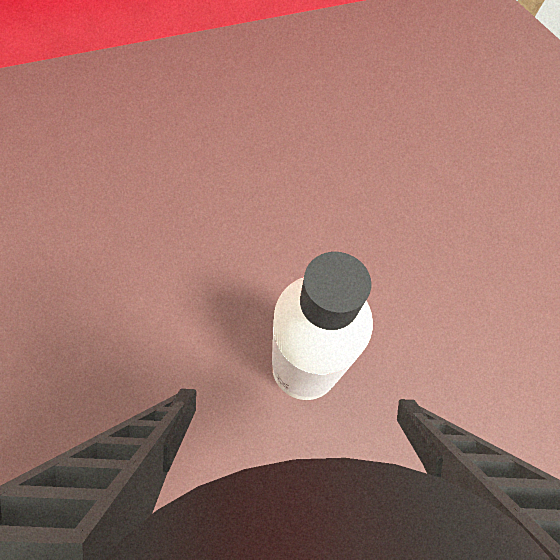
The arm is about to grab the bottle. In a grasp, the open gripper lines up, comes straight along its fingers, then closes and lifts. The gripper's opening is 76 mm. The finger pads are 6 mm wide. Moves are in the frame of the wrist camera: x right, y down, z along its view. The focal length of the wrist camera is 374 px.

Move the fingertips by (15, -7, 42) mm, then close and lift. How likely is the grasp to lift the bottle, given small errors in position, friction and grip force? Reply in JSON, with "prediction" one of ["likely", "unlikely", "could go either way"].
{"prediction": "unlikely"}

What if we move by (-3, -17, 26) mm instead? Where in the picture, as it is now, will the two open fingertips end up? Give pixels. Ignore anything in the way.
(201, 344) and (371, 352)

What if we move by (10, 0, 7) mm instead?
(225, 393) and (416, 402)
